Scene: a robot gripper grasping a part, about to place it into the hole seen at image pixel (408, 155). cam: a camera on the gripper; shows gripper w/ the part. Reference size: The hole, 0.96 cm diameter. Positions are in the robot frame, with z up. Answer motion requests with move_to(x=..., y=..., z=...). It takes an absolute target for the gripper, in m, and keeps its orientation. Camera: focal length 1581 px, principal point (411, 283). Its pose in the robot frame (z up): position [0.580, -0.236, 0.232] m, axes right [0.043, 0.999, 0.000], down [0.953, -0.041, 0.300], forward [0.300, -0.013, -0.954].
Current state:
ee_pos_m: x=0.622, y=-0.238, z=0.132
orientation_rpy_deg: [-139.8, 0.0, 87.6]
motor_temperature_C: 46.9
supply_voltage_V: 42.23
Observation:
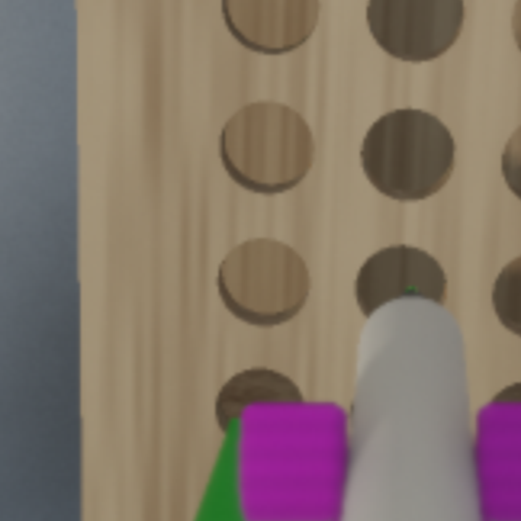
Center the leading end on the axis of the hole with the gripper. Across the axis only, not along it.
move_to(x=0.613, y=-0.238, z=0.132)
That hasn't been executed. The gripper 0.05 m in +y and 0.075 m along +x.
move_to(x=0.697, y=-0.188, z=0.132)
